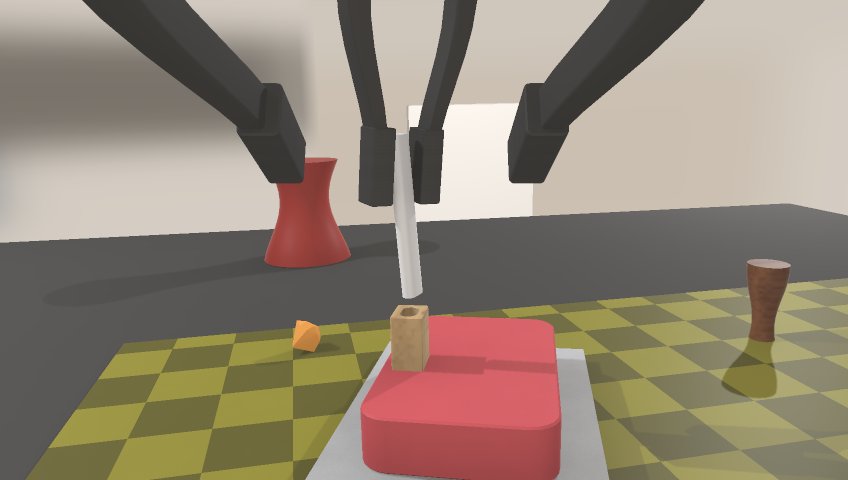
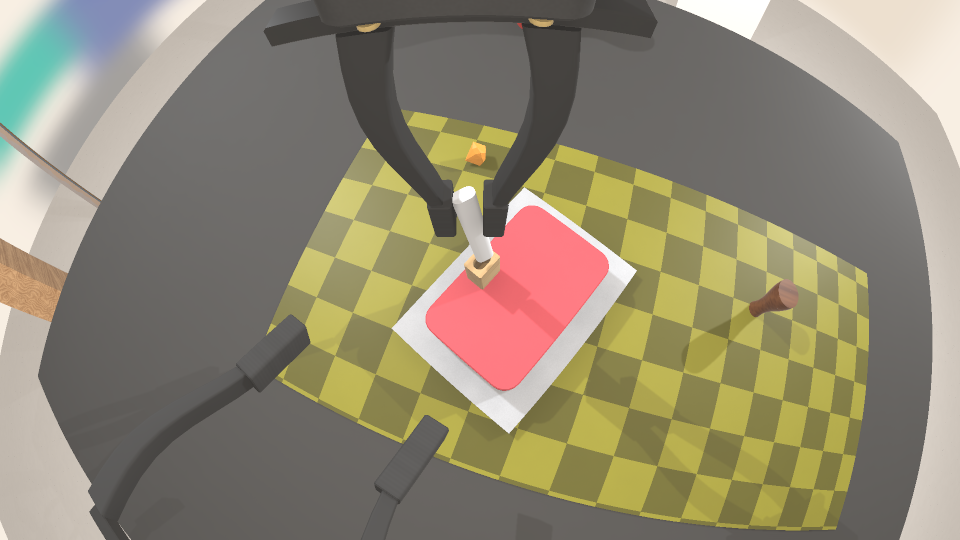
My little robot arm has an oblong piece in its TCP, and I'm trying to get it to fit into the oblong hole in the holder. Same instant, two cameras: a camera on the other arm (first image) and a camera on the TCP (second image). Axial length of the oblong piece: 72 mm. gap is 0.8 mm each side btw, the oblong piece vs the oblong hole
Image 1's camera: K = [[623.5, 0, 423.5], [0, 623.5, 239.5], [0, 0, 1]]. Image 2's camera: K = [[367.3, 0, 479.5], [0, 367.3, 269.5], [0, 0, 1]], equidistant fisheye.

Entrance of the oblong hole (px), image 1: [409, 311]
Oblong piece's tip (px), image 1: [412, 294]
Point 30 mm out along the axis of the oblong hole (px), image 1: [407, 247]
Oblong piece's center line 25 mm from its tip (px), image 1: [407, 241]
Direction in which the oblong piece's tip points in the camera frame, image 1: [0.09, 0.96, 0.26]
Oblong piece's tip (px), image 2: [484, 255]
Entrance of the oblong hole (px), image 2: [481, 260]
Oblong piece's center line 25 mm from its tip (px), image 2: [478, 239]
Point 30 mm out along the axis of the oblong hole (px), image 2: [478, 240]
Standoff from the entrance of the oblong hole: 7.9 mm
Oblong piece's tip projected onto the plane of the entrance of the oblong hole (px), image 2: [485, 260]
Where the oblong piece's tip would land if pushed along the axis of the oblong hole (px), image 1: [413, 310]
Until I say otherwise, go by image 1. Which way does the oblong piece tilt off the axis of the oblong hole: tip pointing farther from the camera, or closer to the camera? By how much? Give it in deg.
3° farther
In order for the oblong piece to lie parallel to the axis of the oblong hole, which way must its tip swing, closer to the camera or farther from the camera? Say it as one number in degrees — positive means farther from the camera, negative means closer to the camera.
-3
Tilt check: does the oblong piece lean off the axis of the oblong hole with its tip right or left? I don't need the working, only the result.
Right
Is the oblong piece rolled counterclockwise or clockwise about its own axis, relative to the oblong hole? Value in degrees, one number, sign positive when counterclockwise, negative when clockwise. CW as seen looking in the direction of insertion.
-23
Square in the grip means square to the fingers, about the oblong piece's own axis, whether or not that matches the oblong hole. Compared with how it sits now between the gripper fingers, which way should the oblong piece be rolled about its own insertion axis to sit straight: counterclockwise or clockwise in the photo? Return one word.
clockwise
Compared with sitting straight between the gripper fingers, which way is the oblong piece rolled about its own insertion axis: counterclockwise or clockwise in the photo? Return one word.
counterclockwise
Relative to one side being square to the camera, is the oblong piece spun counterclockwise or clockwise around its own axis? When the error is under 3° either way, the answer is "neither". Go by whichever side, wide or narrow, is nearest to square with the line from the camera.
Clockwise
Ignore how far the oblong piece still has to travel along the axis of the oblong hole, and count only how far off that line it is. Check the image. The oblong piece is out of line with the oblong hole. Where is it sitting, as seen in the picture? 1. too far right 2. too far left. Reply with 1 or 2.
1
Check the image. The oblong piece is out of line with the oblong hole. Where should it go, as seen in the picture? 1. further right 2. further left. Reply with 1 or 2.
2
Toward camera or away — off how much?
1.2 mm away from the camera.
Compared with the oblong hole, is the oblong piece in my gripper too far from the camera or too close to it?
It's too far from the camera.
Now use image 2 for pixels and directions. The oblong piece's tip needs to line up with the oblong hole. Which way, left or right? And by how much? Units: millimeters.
2.0 mm left
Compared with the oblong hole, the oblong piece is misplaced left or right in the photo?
Right
